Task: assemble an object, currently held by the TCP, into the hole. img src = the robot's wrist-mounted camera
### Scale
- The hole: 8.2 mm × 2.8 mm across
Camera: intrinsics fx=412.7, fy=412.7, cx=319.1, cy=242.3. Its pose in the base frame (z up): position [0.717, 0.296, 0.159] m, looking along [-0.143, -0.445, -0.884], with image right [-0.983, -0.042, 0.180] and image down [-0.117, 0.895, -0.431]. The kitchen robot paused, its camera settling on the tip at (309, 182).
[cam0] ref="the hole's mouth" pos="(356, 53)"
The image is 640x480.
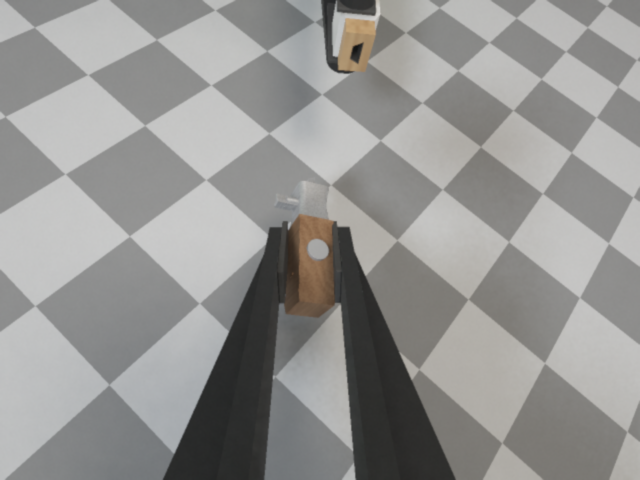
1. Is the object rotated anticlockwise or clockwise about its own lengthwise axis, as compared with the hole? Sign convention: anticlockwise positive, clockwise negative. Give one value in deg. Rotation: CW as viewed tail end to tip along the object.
-16
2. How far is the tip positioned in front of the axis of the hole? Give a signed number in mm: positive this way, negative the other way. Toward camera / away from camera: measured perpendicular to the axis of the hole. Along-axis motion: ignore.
-29
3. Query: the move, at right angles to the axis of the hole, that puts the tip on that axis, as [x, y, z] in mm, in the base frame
[-10.1, 1.4, 32.1]
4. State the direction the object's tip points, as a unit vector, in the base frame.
[0.05, -1.00, -0.04]
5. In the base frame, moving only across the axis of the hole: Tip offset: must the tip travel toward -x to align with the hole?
Yes
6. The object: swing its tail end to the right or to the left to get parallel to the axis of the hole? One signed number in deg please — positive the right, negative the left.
-1
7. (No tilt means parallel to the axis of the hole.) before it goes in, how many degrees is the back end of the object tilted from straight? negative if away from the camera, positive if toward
+6°
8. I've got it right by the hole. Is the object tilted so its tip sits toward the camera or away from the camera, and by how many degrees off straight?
Tip away from the camera, 6°
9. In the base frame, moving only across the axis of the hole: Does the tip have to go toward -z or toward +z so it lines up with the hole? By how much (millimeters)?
32 mm +z
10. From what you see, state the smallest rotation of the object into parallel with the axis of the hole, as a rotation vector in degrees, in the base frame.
[-6, 0, 0]
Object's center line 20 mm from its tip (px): (309, 230)
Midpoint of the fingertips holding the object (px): (309, 235)
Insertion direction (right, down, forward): [0.00, -0.93, 0.38]
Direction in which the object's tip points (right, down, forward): [-0.01, -0.88, 0.47]
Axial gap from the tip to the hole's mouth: 30 mm
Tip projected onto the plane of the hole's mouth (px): (309, 115)
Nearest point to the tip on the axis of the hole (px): (359, 129)
